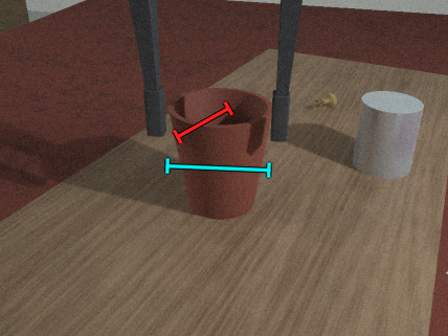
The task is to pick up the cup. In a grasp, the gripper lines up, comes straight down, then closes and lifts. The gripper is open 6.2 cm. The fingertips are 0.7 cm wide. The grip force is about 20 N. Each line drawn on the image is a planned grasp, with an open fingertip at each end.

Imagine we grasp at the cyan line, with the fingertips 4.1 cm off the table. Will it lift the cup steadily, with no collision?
No.
